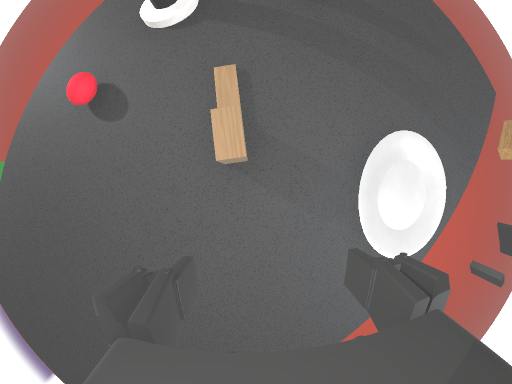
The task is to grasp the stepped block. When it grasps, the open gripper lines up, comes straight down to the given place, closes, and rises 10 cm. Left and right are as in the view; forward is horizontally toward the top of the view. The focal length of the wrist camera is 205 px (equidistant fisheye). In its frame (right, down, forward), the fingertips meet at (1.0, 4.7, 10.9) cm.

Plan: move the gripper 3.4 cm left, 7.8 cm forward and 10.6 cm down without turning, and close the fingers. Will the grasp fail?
No

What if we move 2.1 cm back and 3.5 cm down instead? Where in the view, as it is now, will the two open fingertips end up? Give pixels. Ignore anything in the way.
(210, 277) and (324, 272)

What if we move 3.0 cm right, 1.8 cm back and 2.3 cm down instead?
(248, 282) and (364, 270)

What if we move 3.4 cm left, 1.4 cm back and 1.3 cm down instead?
(157, 279) and (287, 281)

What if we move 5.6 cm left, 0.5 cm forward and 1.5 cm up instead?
(103, 267) and (253, 278)

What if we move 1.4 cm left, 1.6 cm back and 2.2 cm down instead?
(186, 278) and (312, 276)

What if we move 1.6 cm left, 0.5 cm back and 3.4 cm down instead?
(188, 259) and (307, 256)

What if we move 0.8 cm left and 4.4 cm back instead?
(192, 328) and (324, 323)

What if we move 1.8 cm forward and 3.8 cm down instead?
(207, 228) and (327, 224)
